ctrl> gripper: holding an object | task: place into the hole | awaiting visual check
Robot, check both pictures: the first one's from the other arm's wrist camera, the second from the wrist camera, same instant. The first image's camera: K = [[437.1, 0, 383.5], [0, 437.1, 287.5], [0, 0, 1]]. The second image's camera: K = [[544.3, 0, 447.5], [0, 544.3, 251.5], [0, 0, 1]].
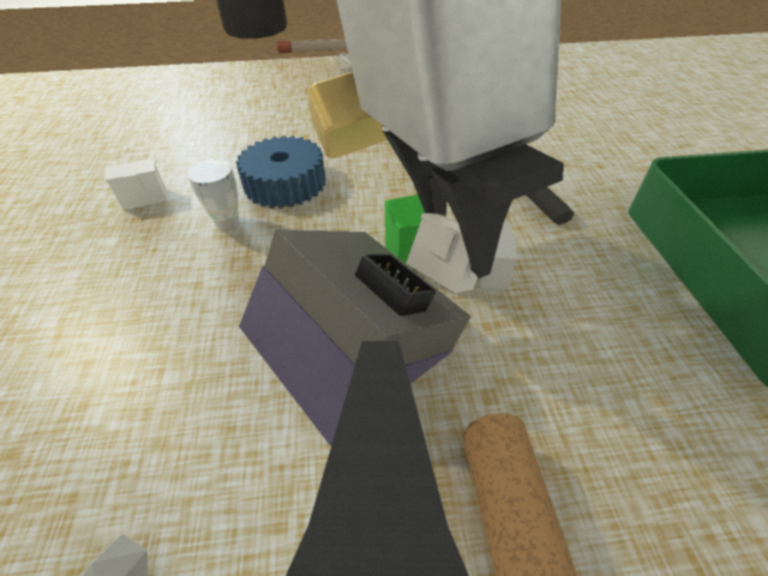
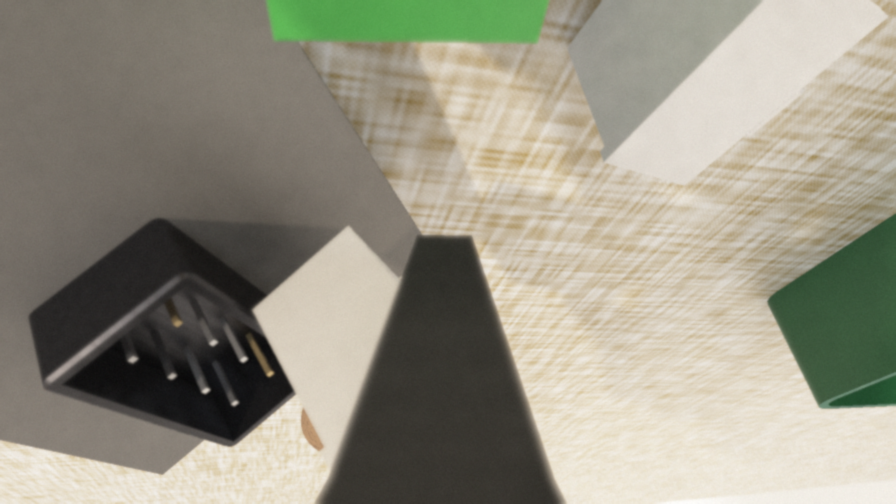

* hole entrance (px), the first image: (399,272)
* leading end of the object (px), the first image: (438,276)
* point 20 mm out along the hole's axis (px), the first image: (419,229)
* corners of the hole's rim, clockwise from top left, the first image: (366,255), (390,254), (433,289), (410,292)
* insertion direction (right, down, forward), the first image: [-0.37, 0.82, 0.43]
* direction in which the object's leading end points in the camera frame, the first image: [-0.31, 0.88, 0.37]
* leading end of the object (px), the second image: (359,316)
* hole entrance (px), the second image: (213,376)
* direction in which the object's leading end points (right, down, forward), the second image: [-0.55, -0.54, 0.64]
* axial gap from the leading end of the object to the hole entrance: 1.6 mm
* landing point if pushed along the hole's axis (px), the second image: (354,308)
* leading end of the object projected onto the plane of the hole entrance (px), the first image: (437,279)
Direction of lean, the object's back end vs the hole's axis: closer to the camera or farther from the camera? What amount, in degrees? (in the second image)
closer, 6 degrees
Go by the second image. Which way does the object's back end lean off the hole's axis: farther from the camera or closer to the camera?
closer
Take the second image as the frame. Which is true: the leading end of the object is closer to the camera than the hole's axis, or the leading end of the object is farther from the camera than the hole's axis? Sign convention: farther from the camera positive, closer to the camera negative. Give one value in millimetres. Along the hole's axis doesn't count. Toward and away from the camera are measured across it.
2.9
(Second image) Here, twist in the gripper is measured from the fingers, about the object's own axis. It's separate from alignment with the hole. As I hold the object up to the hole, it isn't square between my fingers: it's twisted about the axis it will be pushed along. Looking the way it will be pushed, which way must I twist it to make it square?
Clockwise
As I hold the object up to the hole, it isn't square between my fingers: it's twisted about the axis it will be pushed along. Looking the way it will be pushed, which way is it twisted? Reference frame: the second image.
Counterclockwise
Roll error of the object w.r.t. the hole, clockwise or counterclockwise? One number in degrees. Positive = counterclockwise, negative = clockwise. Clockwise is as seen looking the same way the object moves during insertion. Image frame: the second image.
3
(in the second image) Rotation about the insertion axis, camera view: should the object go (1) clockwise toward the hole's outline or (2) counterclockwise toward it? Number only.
1
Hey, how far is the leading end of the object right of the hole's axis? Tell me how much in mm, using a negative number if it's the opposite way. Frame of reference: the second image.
18.9
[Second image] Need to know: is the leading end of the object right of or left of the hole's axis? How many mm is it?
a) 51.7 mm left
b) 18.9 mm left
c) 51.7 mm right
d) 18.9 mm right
d
